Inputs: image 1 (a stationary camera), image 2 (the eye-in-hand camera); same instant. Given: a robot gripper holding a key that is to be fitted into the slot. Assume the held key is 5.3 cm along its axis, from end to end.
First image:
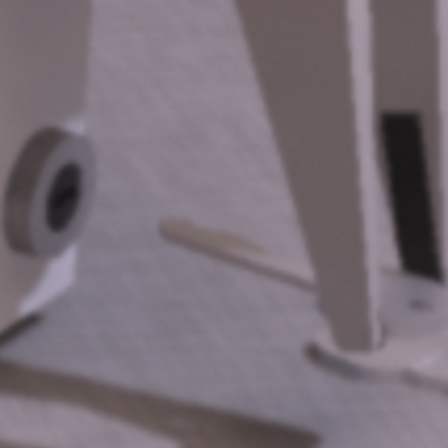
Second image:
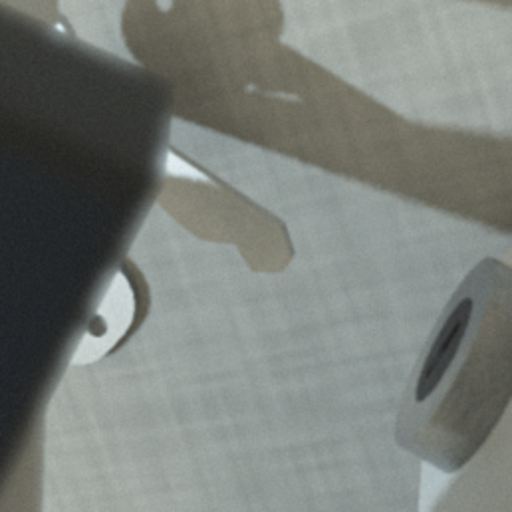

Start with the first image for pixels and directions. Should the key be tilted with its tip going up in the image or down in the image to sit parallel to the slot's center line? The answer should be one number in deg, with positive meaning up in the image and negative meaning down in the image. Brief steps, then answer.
Tip at (162, 225)
50 mm back along its center line: (423, 315)
If it were straight, that would be at (437, 299)
The difference has a component of 19.3 px down in the image
At about 6.04 px/mm, that's 19.3 / 6.04 = 3.2 mm
Its rear end leans asin(3.2 / 50) = 4° that way, so its tip points up in the image
Answer: -4
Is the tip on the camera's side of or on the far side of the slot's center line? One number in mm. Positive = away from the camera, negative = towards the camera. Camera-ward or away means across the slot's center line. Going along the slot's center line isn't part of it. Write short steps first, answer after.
The first image: tip at (162, 225), slot at (63, 197)
The second image: tip at (289, 262), slot at (443, 349)
Let g be the gap along the axis, d the offset away from the first image's camera, and s the offset downward in the first image
s ≈ 0.2 mm
In the first image it looks 17.8 mm out along the axis: 0.9 g + 0.44 d = 17.8
In the second image it looks -0.1 mm across the axis (down is positive): 0.64 d - 0.77 s = -0.1
Solving: g = 19.7 mm, d = 0.1 mm
Answer: 0.1
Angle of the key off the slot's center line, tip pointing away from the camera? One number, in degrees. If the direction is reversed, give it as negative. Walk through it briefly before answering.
Tip at (162, 225)
50 mm back along its center line: (423, 315)
If it were straight, that would be at (437, 299)
The difference has a component of 7.1 px towards the camera
At about 2.09 px/mm, that's 7.1 / 2.09 = 3.4 mm
Its rear end leans asin(3.4 / 50) = 4° that way, so its tip points away from the camera
Answer: 4
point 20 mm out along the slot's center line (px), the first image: (164, 224)
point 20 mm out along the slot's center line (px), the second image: (286, 261)
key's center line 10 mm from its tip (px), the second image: (217, 214)
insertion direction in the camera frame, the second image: [0.87, 0.46, -0.18]
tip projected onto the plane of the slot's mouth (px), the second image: (443, 348)
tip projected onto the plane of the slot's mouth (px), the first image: (63, 198)
